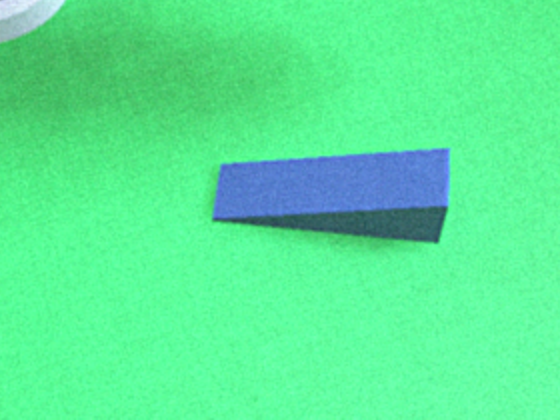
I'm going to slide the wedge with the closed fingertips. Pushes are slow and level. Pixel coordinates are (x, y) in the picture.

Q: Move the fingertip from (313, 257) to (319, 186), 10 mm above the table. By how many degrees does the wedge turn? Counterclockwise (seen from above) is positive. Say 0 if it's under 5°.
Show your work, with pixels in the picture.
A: In the picture, it goes mostly up.
The center of mass is at (360, 194).
The push's line passes left of the center of mass.
Pushing up, left of the center of mass, turns it clockwise.
Answer: -28
